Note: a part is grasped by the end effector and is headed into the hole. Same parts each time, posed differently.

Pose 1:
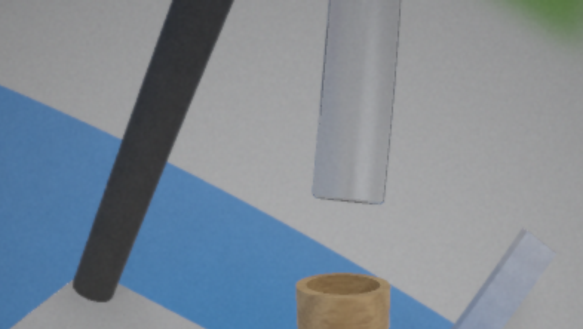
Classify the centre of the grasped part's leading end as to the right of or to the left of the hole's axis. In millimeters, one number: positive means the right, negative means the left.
1.5
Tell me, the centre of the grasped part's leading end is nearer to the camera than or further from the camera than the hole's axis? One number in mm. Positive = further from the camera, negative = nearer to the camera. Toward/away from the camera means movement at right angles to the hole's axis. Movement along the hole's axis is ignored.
-1.6
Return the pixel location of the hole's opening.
(343, 284)

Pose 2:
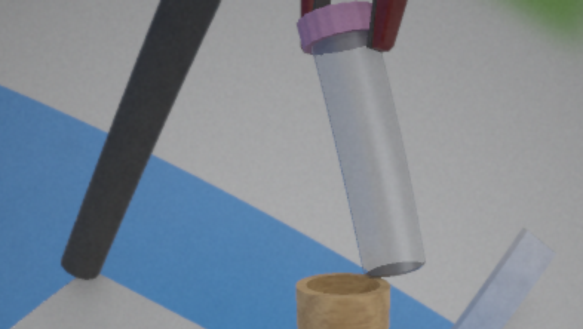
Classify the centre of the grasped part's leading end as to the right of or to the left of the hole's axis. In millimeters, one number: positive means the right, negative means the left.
16.2
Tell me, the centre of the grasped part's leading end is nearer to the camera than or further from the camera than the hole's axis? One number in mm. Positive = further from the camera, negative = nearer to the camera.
12.6
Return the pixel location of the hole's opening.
(343, 284)

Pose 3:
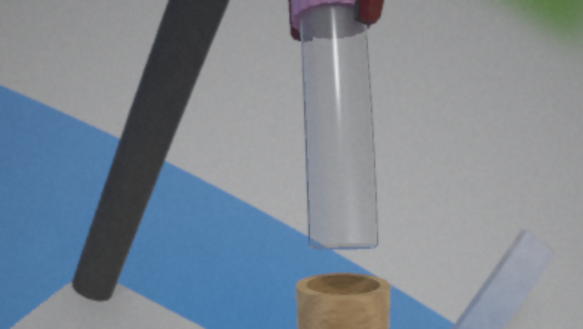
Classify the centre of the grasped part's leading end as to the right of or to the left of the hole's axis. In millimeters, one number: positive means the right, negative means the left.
0.2
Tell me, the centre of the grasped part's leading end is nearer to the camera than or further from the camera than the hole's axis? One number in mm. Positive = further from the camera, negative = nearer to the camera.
0.5
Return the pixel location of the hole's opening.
(343, 284)

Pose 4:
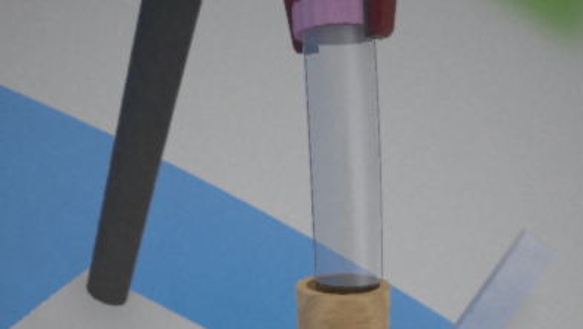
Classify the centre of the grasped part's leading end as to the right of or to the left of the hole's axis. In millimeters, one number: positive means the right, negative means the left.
1.8
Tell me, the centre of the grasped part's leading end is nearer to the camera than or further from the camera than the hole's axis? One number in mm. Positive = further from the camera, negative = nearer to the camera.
1.6
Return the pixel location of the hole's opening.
(343, 284)

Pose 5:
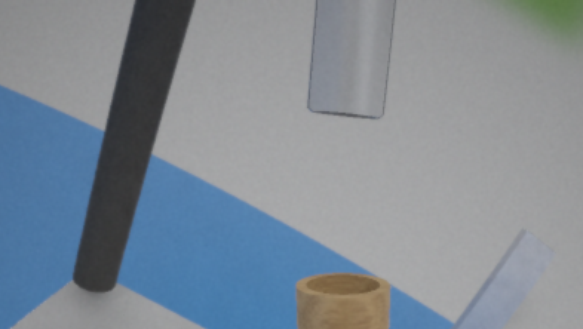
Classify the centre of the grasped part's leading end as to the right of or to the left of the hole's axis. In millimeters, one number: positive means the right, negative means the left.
1.0
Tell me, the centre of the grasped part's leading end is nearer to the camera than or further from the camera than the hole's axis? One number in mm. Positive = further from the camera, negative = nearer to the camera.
-6.5
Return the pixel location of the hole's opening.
(343, 284)

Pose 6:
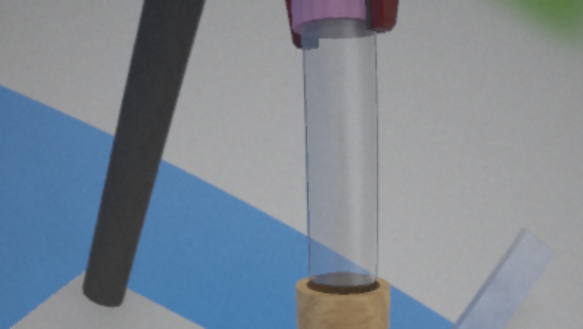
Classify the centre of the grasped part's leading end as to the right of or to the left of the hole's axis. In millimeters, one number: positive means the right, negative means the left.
0.0
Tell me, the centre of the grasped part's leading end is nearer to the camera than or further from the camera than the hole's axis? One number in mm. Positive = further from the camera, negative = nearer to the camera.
0.0
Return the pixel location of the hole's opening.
(343, 284)

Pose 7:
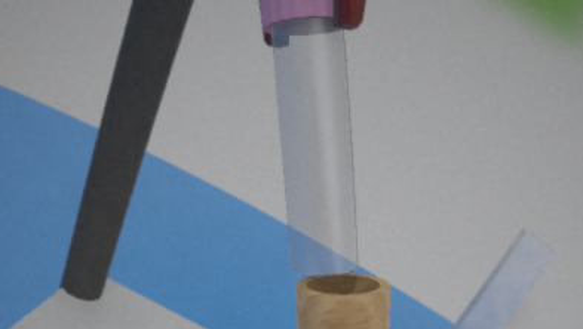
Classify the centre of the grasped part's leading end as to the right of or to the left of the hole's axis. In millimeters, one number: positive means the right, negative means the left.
-5.5
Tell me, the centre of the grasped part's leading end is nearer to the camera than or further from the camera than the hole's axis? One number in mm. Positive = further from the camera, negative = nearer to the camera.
5.5
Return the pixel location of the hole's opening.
(343, 284)

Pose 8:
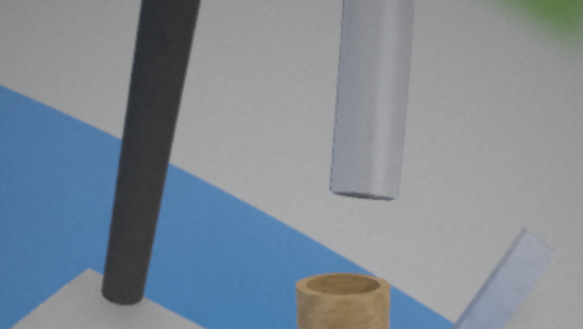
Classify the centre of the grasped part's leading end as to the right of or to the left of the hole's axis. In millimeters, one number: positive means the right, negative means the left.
6.2
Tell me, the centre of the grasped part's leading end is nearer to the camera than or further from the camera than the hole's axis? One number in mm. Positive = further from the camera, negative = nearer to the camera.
5.3
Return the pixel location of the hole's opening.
(343, 284)
